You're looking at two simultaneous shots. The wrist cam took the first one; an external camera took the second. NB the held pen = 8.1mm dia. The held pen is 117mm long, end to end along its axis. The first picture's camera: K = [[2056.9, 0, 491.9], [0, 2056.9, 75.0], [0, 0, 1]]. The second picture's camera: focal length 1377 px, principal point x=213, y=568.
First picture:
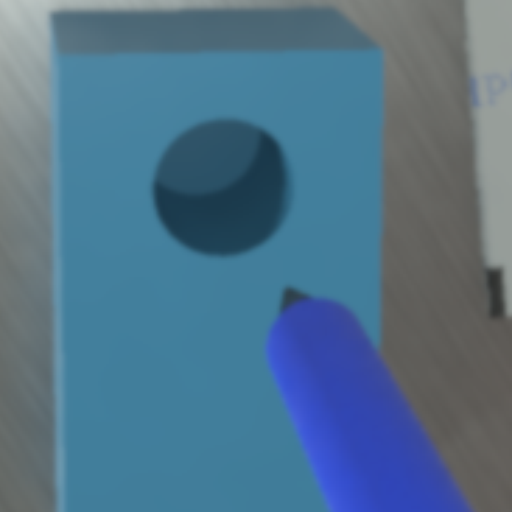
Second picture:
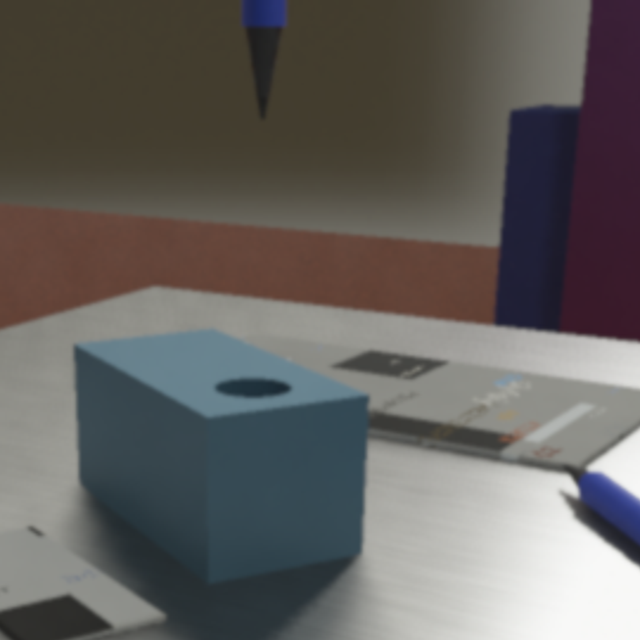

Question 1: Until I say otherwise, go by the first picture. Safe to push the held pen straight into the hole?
Yes. It's lined up and straight, so guide it straight in.
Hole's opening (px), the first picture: x=224, y=188
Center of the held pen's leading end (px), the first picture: x=288, y=291
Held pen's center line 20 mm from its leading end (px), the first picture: x=323, y=360
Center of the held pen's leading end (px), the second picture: x=262, y=119
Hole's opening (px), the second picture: x=253, y=387
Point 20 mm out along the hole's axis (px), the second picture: x=253, y=289
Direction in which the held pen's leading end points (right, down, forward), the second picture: [0.00, 0.93, 0.37]
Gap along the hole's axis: 52.5 mm
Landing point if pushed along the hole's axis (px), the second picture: x=259, y=390
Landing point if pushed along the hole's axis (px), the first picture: x=223, y=164

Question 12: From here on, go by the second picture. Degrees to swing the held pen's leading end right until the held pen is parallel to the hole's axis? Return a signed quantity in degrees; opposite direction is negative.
0
